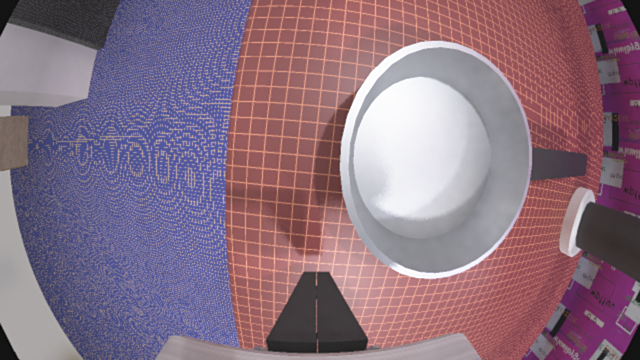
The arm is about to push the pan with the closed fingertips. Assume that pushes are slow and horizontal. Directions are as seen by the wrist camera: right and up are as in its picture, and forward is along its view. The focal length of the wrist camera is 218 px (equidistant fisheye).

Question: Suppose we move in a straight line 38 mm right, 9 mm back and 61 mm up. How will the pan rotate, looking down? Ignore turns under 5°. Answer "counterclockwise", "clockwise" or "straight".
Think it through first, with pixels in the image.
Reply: The push goes from (316, 281) to (393, 172).
In the image, it goes mostly up.
The center of mass is at (459, 161). Projected to the push's height, it's at (466, 162).
The push's line passes left of the center of mass.
Pushing up, left of the center of mass, turns it clockwise.
Answer: clockwise
